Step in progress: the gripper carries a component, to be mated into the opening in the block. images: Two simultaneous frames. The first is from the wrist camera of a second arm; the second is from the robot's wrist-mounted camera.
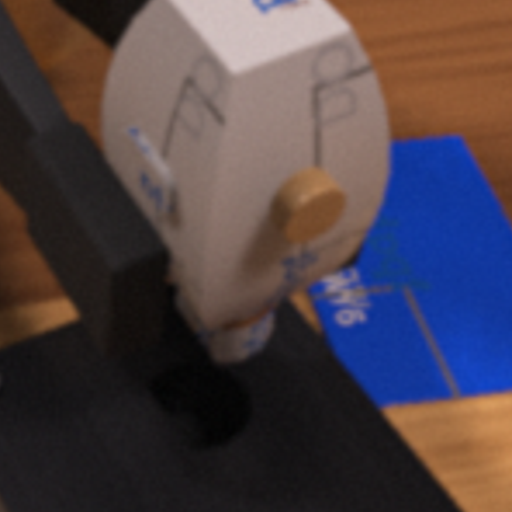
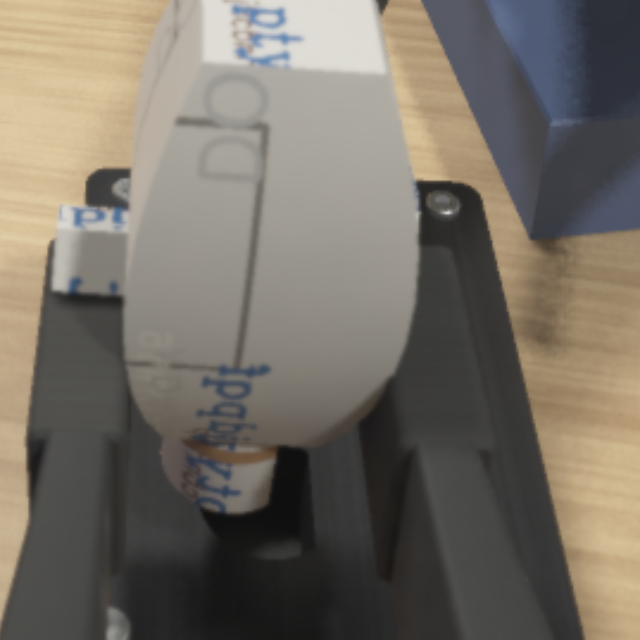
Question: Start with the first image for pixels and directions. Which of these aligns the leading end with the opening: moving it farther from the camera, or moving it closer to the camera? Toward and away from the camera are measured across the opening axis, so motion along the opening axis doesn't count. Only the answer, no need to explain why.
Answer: closer
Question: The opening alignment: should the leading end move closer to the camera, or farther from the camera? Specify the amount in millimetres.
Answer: closer, 5.6 mm
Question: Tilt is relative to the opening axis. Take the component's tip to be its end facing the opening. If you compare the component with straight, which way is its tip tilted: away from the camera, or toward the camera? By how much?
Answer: Away from the camera, 3.5 degrees
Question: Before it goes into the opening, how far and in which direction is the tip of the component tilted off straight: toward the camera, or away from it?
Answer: 3.5° away from the camera
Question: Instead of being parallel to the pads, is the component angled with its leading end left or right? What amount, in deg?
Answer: right, 2.9 degrees
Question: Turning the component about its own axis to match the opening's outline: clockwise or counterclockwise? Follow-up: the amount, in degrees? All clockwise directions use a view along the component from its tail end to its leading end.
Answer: counterclockwise, 0.1 degrees
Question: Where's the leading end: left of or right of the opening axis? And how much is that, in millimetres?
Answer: right, 2.2 mm
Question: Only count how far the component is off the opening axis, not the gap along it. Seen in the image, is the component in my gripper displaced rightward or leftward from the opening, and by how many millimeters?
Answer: Rightward, 2.2 mm
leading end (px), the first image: (220, 324)
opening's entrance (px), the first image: (196, 405)
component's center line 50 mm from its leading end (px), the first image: (254, 13)
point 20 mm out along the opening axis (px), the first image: (205, 302)
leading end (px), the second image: (226, 461)
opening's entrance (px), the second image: (267, 496)
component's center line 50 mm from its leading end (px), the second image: (288, 21)
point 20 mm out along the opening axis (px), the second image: (286, 364)
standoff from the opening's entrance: 9.9 mm
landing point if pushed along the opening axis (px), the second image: (219, 523)
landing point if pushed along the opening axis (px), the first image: (216, 373)
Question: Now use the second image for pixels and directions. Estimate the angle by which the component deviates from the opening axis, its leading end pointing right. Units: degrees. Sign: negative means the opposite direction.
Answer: -1.2
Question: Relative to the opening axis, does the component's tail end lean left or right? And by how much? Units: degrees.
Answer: right, 1.2 degrees
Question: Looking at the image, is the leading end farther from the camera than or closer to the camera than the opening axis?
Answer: closer
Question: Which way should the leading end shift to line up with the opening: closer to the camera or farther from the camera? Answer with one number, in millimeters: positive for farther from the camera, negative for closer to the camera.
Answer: +4.1
